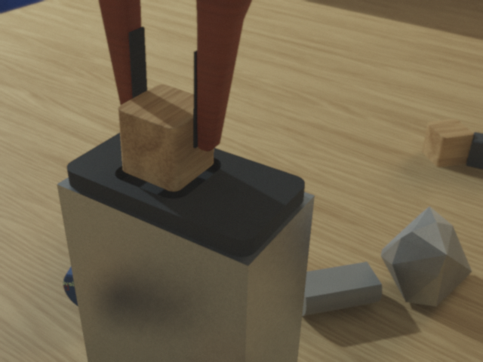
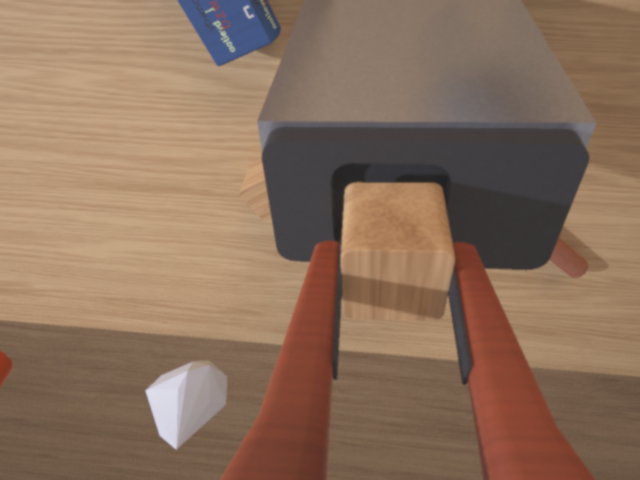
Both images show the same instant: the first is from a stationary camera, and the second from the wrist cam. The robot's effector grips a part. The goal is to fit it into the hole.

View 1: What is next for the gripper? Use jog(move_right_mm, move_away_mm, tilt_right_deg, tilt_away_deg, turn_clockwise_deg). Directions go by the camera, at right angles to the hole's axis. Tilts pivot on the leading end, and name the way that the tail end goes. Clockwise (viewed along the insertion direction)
jog(0.1, 1.5, -1, 1, 0)
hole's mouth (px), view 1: [169, 168]
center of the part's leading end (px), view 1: [168, 166]
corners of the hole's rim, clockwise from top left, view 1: [107, 174], [161, 139], [227, 162], [177, 202]
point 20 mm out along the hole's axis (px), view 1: [166, 118]
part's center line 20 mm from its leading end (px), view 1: [167, 115]
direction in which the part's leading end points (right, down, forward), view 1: [-0.05, 0.83, 0.56]
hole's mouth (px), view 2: [388, 211]
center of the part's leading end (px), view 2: [391, 219]
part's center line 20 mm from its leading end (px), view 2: [394, 275]
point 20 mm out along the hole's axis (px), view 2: [388, 265]
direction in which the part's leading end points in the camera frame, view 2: [0.07, -0.69, 0.72]
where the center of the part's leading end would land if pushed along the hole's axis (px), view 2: [391, 214]
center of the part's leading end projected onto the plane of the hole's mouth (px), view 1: [168, 170]
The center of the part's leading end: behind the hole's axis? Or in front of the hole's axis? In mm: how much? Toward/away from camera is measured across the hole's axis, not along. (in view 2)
behind, 1 mm
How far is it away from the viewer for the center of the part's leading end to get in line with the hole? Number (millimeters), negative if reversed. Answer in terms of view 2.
-1
